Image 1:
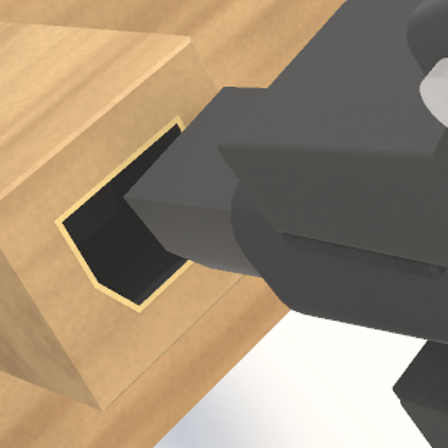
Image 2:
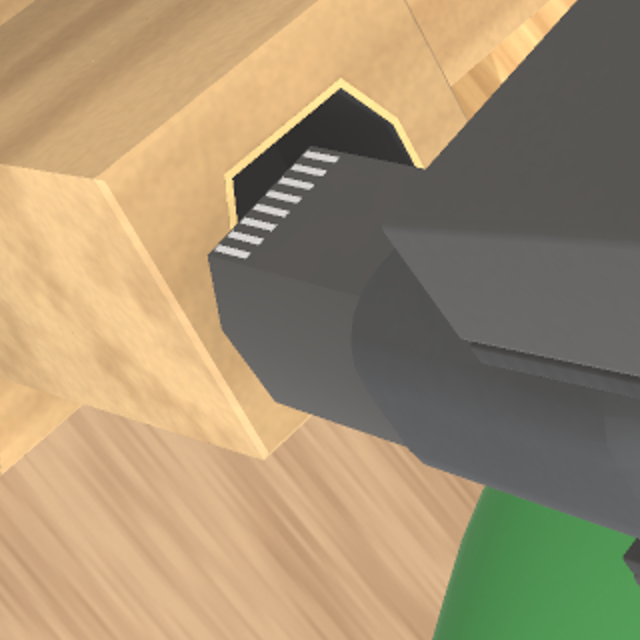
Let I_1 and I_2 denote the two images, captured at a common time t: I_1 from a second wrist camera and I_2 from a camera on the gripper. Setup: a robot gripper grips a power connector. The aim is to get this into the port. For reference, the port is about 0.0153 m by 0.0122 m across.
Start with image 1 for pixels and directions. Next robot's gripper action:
Tilt the power connector's back end 2 degrees toward the bottom of the picture and 3 degrees further from the camera, pivoting on its tip. Roll it 7 degrees clockwise, as seen from its back end. Shift the power connector 4.5 mm toward the bottom of the picture and 3.3 mm nearer to the camera. Then guide it straight in.
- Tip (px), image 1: (207, 185)
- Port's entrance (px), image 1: (149, 221)
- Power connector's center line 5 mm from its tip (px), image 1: (237, 188)
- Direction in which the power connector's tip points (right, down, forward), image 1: [-0.63, 0.03, 0.78]
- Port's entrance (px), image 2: (326, 201)
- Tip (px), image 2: (301, 261)
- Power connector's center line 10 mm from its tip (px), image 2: (393, 285)
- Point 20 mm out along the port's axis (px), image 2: (507, 229)
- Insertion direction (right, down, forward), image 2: [-0.66, -0.02, 0.75]
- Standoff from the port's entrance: 3.4 mm
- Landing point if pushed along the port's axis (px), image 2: (273, 256)
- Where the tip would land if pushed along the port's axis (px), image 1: (187, 181)
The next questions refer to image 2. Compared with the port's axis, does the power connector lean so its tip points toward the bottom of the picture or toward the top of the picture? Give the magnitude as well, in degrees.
Up, 2 degrees
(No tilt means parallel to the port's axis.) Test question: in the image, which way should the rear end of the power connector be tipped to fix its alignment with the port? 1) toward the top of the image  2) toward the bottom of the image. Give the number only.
1
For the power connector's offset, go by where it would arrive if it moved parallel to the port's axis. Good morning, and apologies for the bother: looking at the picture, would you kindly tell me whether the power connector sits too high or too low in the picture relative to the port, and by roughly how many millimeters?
Too low, by 4.3 mm
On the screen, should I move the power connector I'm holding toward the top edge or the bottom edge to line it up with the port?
top
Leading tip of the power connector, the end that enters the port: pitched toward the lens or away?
Toward the lens
